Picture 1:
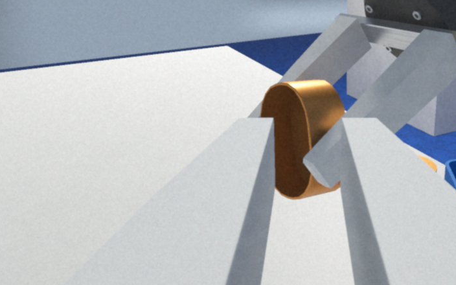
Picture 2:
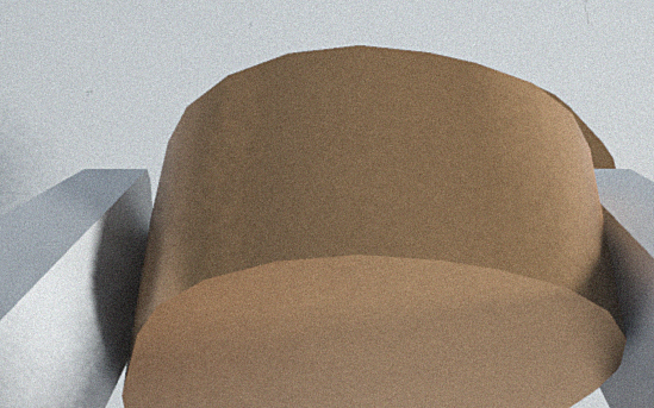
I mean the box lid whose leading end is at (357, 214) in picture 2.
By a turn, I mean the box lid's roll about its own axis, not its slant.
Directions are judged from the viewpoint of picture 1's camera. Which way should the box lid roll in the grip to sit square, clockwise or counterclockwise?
clockwise

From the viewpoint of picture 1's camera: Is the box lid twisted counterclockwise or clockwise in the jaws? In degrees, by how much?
18° counterclockwise

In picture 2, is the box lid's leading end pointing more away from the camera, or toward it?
away

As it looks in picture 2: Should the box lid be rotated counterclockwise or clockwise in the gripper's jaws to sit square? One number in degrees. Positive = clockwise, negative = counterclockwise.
-18
